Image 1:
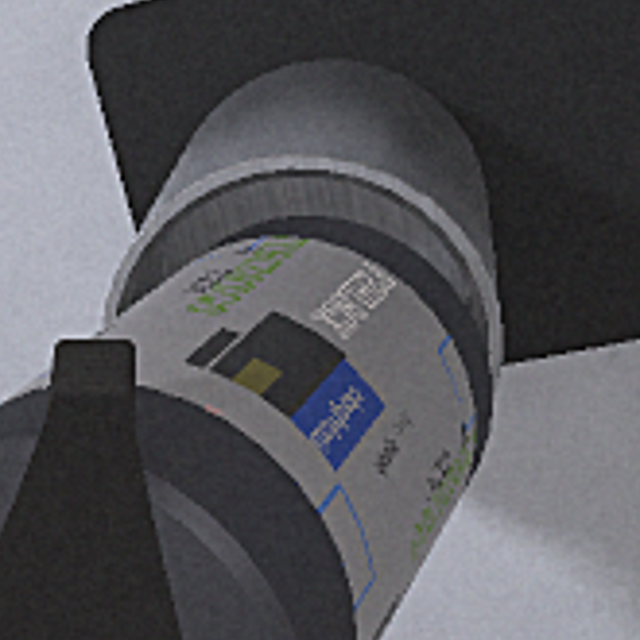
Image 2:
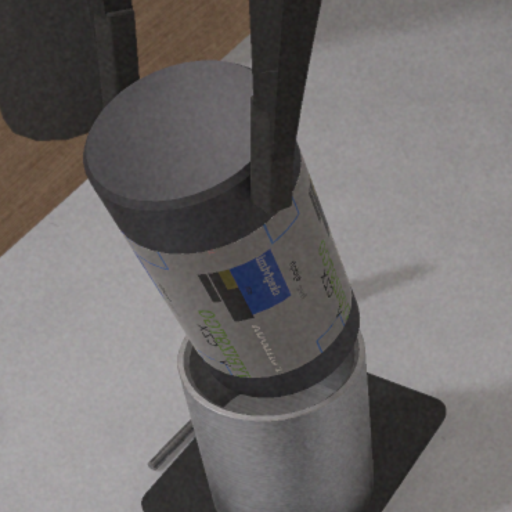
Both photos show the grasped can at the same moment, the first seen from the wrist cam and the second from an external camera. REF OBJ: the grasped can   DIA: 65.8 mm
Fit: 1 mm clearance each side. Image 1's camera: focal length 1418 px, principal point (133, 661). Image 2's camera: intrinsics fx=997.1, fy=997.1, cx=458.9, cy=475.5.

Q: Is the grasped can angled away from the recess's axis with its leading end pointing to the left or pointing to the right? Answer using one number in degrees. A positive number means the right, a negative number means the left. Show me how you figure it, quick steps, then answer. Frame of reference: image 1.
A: Leading end at (318, 390)
50 mm back along its center line: (221, 499)
If it were straight, that would be at (297, 512)
The difference has a component of 77.2 px to the left
At about 6.29 px/mm, that's 77.2 / 6.29 = 12.3 mm
Its tail end leans asin(12.3 / 50) = 14° that way, so its leading end points to the right
=> +14
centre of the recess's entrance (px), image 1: (296, 359)
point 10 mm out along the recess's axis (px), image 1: (292, 379)
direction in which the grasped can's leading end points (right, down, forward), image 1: [0.41, -0.50, 0.76]
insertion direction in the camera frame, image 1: [0.17, -0.55, 0.82]
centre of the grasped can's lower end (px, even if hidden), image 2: (282, 332)
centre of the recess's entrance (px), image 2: (272, 352)
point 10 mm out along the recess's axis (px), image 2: (269, 333)
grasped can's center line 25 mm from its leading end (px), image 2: (262, 293)
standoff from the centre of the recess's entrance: 8.8 mm
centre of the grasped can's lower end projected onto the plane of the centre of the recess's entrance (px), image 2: (284, 348)
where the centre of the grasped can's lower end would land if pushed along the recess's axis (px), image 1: (321, 372)
